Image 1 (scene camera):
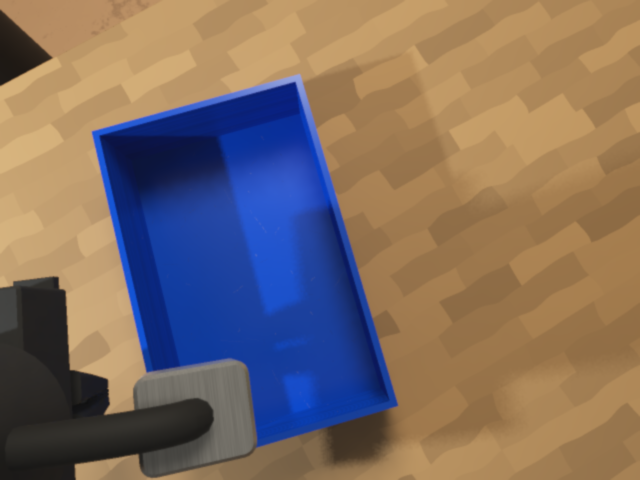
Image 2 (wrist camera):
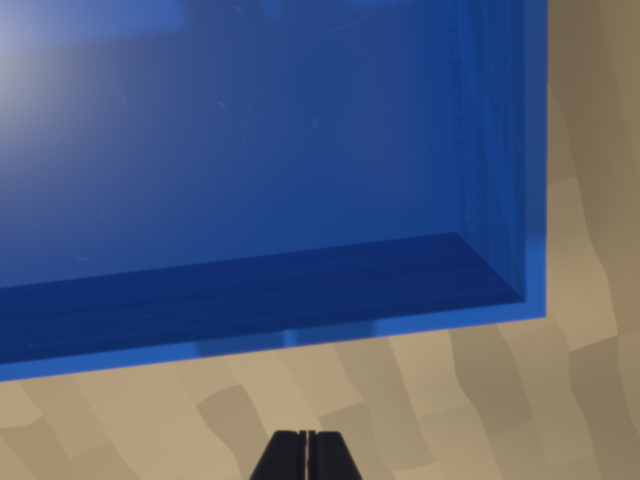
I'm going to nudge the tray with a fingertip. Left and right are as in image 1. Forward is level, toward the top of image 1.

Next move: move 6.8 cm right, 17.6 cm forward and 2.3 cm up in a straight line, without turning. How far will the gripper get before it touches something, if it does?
About 4.5 cm
